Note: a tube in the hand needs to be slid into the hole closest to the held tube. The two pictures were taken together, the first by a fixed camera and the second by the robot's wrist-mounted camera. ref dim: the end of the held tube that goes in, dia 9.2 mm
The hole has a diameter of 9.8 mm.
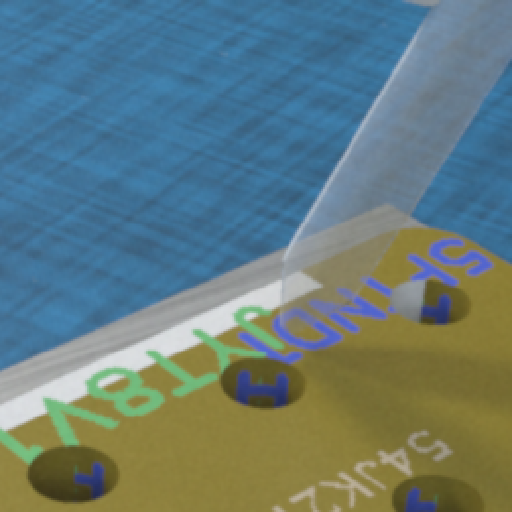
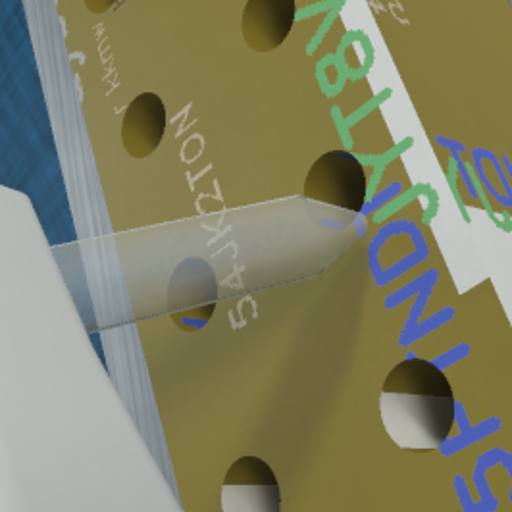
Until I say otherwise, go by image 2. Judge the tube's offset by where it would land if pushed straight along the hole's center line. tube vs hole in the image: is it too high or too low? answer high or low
low
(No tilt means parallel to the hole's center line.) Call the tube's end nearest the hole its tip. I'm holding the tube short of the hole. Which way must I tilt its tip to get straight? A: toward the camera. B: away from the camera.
B
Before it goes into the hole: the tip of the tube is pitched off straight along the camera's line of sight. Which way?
Toward the lens
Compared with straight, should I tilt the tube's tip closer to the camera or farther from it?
Farther from the camera.
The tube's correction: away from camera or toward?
Away from the camera.
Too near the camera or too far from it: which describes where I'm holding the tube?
Too near the camera.
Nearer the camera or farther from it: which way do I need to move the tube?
Farther from it.
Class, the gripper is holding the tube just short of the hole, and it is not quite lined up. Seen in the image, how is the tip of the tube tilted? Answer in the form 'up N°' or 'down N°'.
up 20°
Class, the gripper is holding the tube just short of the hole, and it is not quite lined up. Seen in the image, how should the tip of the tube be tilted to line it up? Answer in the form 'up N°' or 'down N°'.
down 20°
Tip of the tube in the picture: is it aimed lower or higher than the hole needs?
higher
